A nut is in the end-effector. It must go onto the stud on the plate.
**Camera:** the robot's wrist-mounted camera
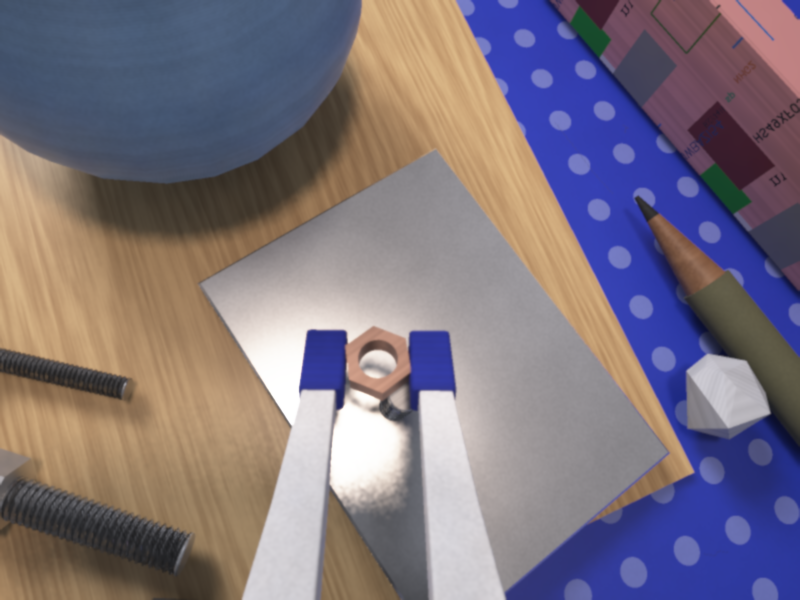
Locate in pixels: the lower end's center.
[377, 368]

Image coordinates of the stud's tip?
[405, 393]

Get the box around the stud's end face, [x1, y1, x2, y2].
[388, 376, 423, 411]

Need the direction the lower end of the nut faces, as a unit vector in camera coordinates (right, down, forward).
[-0.04, 0.41, 0.91]

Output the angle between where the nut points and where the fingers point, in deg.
62.6

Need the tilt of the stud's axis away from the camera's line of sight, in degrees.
11.4

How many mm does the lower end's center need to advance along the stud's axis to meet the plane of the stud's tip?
Can't tell exactly from nearly end-on: about 0 to 7 mm. A look from the side would help.

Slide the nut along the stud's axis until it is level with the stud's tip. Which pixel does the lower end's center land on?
[376, 370]

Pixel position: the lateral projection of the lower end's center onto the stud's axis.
[407, 392]

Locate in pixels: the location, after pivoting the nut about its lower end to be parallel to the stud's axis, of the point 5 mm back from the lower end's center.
[380, 364]

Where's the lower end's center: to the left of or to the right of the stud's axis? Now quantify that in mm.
6.5 mm left

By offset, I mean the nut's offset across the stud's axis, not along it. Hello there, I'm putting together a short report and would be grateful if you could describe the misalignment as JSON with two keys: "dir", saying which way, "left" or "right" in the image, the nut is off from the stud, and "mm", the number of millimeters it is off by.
{"dir": "left", "mm": 6.5}

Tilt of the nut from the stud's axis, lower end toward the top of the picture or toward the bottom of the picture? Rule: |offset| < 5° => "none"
Down

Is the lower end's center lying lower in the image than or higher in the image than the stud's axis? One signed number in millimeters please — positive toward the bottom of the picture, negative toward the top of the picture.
-5.1
